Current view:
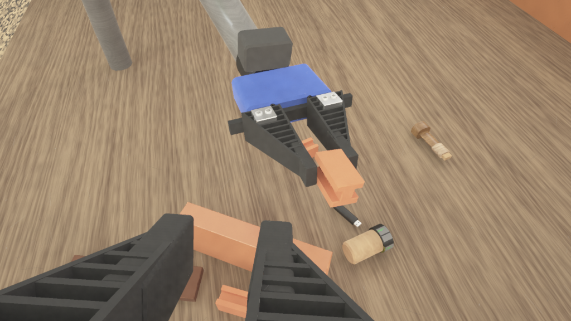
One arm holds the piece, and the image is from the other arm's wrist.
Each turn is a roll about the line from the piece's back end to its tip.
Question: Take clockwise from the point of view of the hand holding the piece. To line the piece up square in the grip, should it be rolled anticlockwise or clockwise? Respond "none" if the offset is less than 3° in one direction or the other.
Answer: Clockwise
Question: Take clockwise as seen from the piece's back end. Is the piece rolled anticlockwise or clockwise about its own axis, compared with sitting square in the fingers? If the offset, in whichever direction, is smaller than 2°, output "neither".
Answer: Anticlockwise
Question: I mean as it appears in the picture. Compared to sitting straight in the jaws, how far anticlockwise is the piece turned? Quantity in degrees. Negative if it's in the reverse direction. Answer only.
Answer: -9
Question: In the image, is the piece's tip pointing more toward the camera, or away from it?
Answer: Toward
